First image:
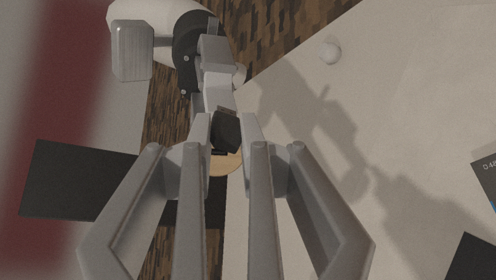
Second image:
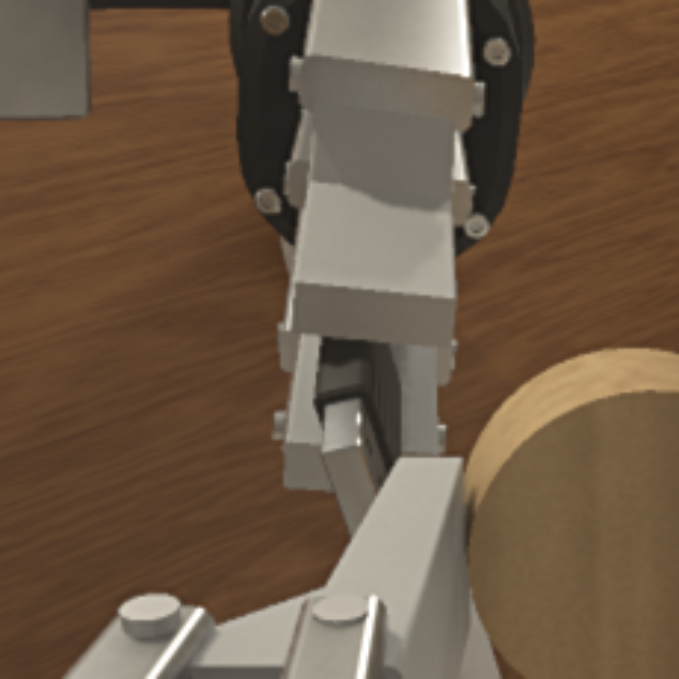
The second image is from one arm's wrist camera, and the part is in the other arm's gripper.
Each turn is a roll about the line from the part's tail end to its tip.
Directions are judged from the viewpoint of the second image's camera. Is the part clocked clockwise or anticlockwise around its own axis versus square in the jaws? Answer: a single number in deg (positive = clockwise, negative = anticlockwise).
-20
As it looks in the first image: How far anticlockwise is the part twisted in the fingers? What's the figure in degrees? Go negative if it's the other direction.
-20
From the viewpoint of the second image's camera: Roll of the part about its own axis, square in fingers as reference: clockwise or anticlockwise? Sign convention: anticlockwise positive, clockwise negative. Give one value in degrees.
20
